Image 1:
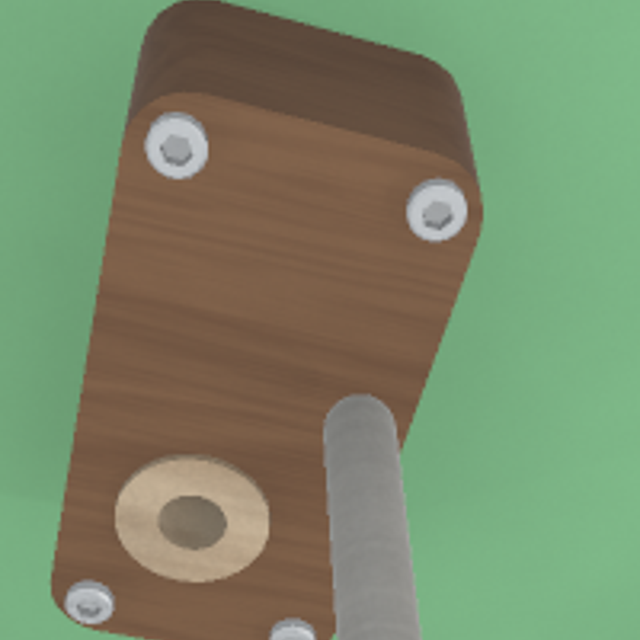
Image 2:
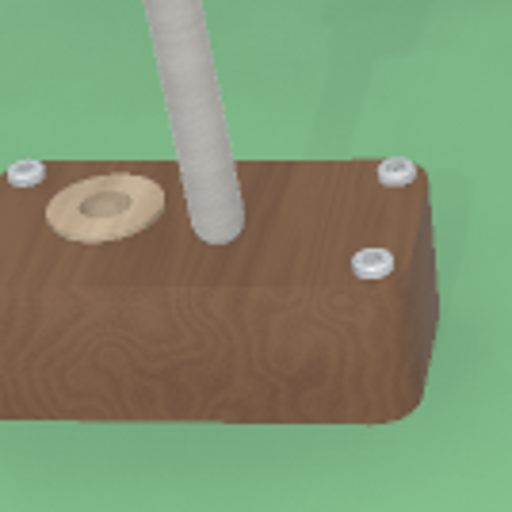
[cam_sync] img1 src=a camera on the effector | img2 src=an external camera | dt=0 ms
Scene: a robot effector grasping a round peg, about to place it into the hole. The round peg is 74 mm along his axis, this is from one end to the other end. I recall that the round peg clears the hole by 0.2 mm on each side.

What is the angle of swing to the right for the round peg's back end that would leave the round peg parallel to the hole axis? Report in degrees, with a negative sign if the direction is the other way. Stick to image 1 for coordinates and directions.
-2
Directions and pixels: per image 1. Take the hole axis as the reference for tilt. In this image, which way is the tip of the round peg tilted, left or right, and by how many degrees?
Left, 2 degrees
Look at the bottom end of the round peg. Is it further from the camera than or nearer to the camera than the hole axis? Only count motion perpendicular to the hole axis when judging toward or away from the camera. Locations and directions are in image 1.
nearer
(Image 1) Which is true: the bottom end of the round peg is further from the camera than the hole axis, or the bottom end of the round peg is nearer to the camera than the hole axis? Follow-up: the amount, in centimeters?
1.9 cm nearer
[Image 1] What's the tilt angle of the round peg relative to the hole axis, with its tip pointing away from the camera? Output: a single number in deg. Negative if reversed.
-3
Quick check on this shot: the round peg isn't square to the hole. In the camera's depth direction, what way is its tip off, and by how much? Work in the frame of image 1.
Toward the camera, 3°
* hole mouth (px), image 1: [192, 523]
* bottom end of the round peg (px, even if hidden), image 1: [357, 409]
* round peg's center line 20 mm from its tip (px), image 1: [368, 526]
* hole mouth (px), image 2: [105, 204]
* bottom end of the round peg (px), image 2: [222, 239]
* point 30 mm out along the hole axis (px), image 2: [78, 41]
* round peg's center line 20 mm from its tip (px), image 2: [199, 130]
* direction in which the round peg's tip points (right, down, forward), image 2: [0.13, 0.87, 0.47]
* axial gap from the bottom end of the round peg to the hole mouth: 0.3 cm
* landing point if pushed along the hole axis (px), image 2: [224, 254]
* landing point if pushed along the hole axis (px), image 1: [357, 395]
